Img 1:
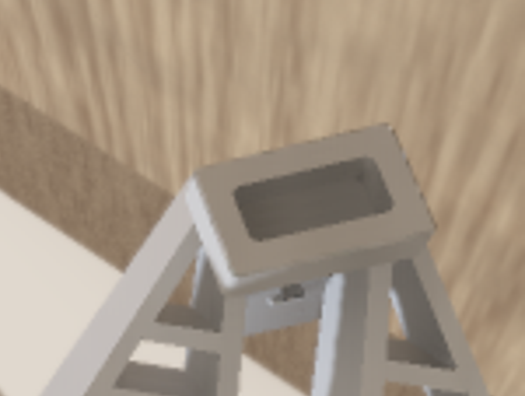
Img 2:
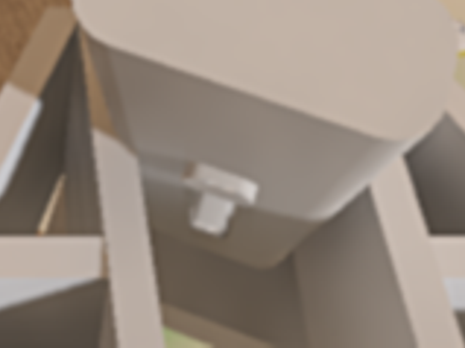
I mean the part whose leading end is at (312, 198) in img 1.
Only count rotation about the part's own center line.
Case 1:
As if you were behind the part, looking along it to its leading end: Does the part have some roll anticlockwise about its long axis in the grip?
No

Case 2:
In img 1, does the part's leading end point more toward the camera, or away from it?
Toward

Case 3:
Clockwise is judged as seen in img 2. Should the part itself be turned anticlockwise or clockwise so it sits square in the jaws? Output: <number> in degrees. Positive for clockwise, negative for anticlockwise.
-22

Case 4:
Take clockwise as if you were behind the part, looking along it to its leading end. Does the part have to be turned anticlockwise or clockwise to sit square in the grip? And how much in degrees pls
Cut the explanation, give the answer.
Anticlockwise, 22 deg
